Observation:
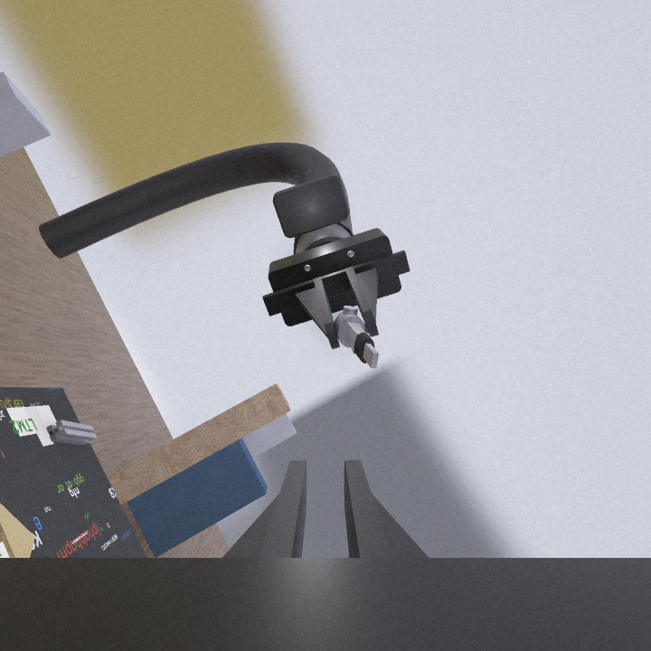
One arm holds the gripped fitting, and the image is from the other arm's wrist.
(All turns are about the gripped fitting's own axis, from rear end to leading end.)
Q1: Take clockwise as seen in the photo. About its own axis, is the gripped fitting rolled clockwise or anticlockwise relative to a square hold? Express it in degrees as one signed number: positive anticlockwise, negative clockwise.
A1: -27

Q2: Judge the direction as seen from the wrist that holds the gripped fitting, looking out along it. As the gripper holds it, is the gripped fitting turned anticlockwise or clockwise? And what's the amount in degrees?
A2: anticlockwise, 27 degrees

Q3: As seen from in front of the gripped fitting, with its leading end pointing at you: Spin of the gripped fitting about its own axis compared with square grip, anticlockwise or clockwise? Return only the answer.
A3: clockwise

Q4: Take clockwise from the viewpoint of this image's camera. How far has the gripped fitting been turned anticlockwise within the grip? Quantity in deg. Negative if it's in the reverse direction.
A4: -27
